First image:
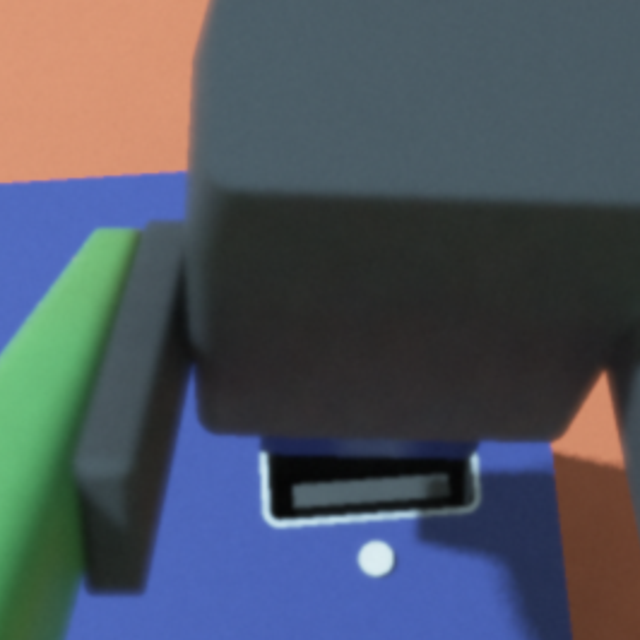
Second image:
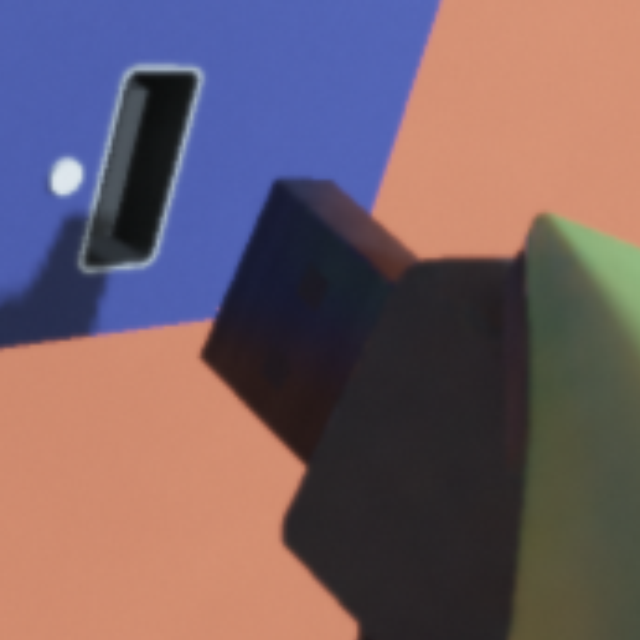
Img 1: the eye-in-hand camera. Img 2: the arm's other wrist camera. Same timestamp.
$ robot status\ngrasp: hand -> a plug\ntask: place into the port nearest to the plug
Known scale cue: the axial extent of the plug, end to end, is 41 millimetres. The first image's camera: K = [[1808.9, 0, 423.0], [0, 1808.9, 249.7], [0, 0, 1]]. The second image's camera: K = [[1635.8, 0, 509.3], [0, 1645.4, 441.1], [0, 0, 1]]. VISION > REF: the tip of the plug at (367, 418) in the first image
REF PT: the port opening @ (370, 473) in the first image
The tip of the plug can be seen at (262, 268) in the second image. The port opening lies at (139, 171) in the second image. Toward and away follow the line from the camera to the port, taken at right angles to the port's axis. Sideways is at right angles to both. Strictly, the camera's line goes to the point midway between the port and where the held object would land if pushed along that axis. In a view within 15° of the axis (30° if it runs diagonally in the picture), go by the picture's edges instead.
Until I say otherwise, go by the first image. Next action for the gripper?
Swing the plug's back end 5° left, pivoting on its tip. Twist it 4° counterclockwise, as seen from its back end. Then push it straight in.
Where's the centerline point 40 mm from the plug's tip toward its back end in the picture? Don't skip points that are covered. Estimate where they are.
(444, 100)
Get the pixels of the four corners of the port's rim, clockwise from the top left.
(265, 440), (468, 425), (476, 507), (269, 522)
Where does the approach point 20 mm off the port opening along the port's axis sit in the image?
(365, 371)
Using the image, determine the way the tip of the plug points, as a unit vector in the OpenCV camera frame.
[-0.10, 0.37, 0.92]
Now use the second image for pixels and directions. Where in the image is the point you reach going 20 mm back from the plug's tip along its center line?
(495, 490)
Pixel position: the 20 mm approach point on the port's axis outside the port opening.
(358, 344)
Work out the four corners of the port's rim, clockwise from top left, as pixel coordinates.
(127, 70), (200, 71), (150, 261), (80, 268)
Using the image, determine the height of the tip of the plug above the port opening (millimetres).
11.7 mm
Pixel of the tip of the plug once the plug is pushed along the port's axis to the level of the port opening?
(139, 171)
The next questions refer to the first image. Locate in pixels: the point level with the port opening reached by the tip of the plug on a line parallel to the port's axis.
(370, 473)
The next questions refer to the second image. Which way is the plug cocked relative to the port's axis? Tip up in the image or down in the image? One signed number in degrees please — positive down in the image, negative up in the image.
-4
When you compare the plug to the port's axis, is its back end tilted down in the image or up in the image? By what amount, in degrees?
down, 4°
